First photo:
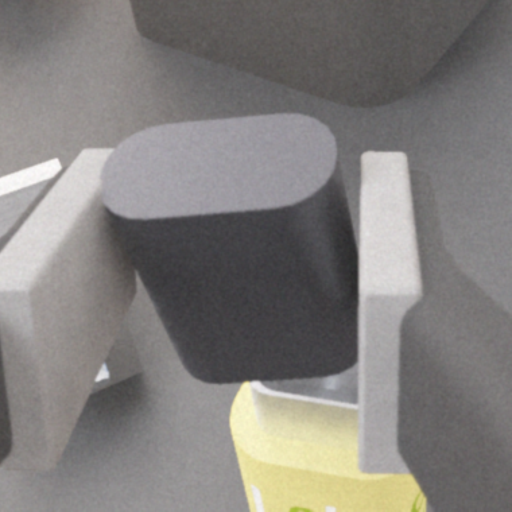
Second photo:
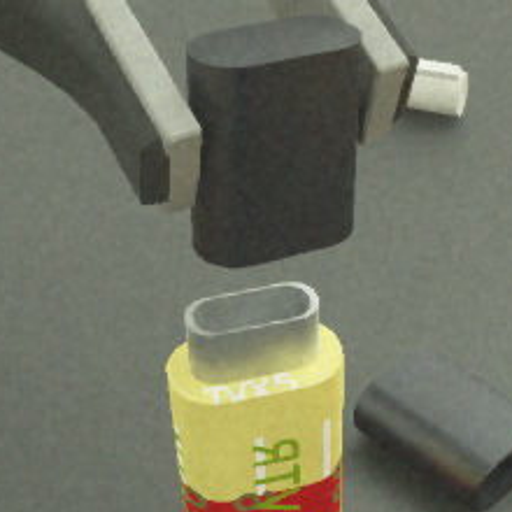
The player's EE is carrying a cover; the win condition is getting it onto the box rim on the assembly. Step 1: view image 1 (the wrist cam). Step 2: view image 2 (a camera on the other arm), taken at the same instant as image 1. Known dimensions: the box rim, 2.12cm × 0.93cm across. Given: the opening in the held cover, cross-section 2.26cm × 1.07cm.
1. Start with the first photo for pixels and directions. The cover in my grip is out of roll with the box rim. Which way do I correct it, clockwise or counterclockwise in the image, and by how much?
Clockwise, by 11.8°.

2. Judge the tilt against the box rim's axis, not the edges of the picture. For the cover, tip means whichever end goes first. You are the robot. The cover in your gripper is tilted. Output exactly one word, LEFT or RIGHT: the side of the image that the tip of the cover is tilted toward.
RIGHT

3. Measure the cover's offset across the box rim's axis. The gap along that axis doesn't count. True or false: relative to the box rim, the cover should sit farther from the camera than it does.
True

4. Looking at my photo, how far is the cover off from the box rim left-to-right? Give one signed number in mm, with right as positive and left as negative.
-5.4 mm

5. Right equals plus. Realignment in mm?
5.4 mm

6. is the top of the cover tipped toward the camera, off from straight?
yes

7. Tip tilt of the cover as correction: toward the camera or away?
As correction, the tip should be tilted 3.7° toward the camera.
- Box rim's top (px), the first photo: (322, 372)
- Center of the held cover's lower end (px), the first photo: (276, 335)
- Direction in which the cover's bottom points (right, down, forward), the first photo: [0.12, 0.71, 0.69]
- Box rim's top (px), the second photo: (251, 308)
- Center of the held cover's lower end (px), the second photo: (273, 236)
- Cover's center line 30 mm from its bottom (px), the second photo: (274, 58)
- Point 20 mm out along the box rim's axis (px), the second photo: (246, 206)
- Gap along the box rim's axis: 11.2 mm
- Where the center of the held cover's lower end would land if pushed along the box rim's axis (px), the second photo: (275, 291)
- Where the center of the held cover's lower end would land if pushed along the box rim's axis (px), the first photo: (284, 385)

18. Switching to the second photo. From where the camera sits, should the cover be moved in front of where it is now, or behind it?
in front

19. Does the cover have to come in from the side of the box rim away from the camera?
Yes
